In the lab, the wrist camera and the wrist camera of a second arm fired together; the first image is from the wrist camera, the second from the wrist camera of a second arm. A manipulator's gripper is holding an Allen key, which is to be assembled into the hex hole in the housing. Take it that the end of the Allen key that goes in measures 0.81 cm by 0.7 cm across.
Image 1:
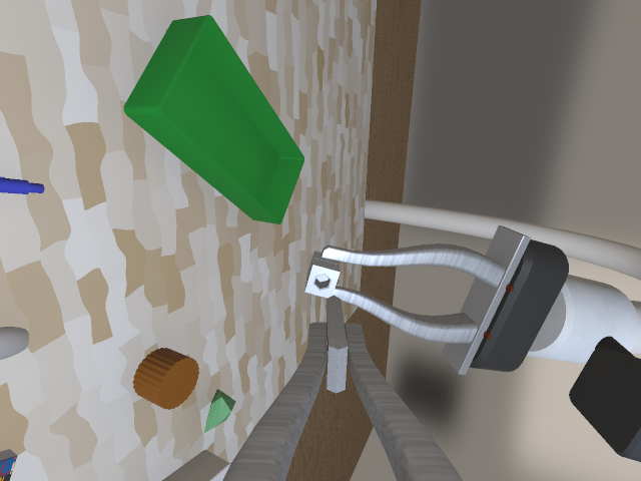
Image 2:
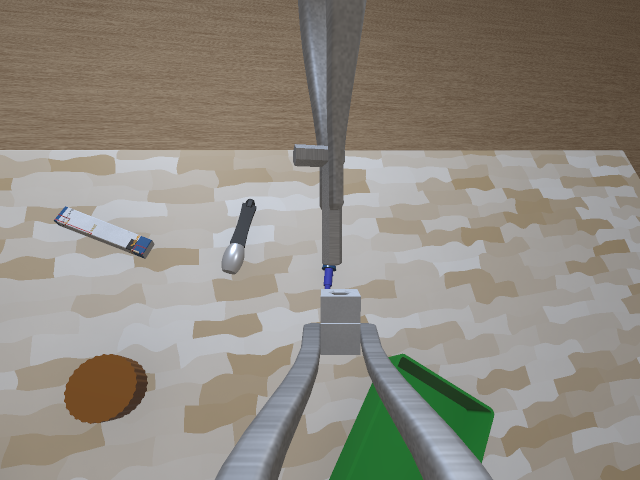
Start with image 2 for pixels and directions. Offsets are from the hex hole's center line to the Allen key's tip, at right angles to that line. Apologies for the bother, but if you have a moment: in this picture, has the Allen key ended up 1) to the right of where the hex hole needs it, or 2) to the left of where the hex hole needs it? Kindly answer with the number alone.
2

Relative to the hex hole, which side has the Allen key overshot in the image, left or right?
Left

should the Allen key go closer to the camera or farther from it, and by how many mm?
farther from the camera, 7 mm

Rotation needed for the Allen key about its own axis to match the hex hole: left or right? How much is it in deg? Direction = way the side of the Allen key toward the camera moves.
left, 14.4°
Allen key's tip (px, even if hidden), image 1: (333, 302)
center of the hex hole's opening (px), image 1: (322, 282)
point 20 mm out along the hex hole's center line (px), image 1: (322, 298)
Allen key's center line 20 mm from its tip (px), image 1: (335, 322)
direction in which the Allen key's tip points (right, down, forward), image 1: [-0.01, -0.29, 0.96]
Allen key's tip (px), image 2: (332, 264)
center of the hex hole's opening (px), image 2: (339, 292)
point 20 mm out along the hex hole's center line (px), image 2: (340, 244)
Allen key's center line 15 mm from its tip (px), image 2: (332, 226)
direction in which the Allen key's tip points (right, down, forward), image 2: [0.00, 1.00, 0.07]
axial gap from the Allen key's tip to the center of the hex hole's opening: 13 mm
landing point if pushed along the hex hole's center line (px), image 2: (331, 296)
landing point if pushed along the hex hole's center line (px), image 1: (332, 291)

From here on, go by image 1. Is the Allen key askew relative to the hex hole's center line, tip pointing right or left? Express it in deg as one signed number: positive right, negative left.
-0.6

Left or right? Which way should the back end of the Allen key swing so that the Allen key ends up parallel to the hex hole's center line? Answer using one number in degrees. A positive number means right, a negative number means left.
-0.6
